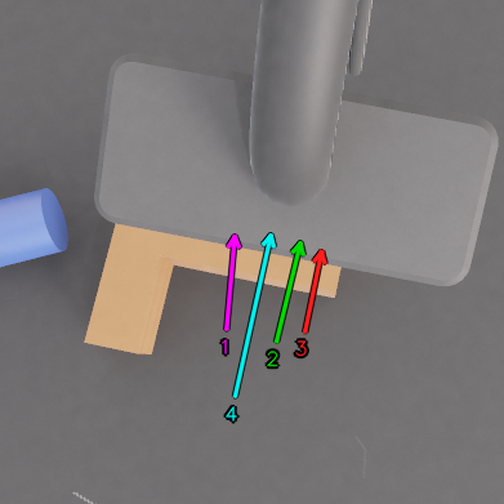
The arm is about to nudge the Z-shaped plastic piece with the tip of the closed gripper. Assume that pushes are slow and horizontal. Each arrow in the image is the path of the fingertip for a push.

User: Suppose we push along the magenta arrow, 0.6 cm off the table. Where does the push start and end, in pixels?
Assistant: From (226, 329) to (234, 236)

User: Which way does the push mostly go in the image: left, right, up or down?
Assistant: up

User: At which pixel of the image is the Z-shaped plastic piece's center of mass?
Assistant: (231, 248)

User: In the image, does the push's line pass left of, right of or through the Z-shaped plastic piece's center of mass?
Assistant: Through it

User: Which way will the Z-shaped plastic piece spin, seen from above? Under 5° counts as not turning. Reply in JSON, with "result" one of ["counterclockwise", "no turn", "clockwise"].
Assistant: {"result": "no turn"}
